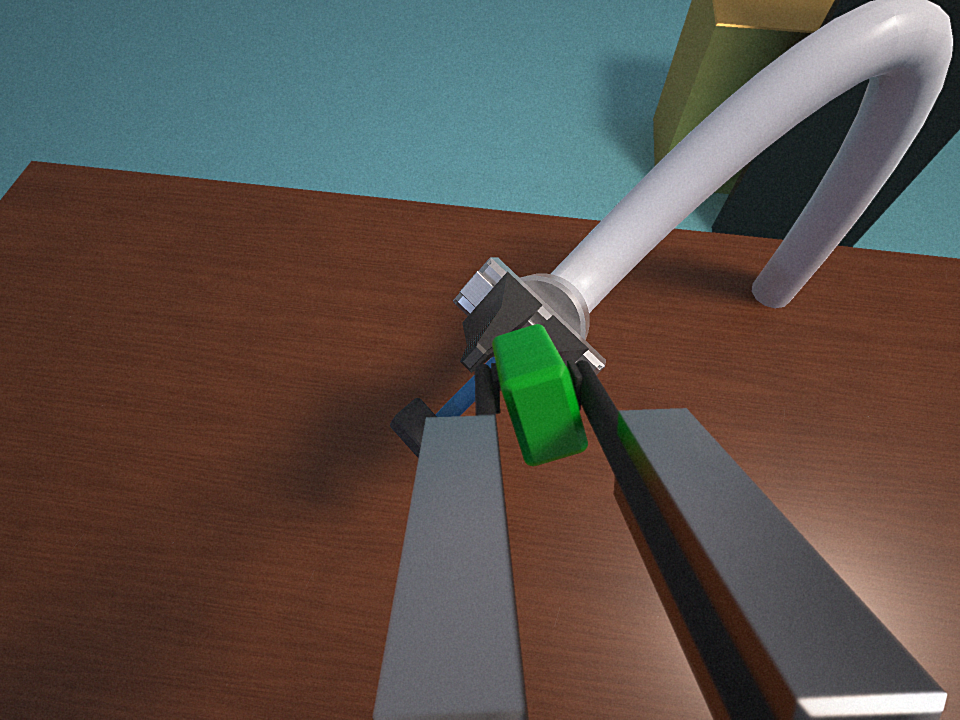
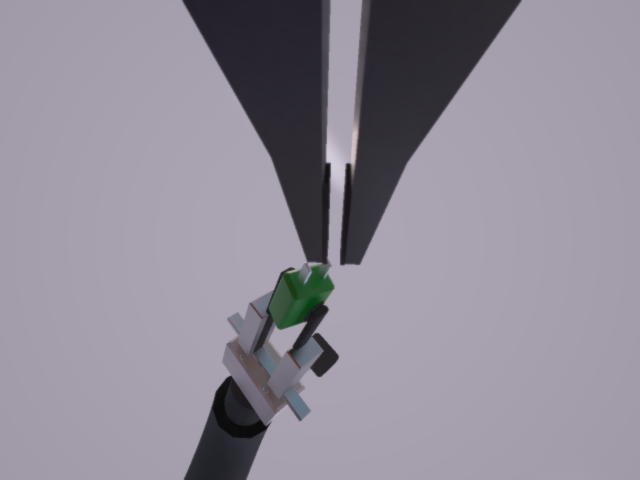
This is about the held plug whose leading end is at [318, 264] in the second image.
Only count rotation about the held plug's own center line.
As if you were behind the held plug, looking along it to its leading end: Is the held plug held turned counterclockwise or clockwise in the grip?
Counterclockwise
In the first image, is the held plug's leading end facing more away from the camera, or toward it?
Away
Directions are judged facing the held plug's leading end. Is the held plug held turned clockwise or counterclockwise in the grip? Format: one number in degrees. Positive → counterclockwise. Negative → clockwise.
-16
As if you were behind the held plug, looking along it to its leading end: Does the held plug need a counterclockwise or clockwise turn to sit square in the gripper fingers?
Clockwise
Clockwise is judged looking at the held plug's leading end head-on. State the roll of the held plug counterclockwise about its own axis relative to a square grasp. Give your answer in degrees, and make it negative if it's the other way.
-16
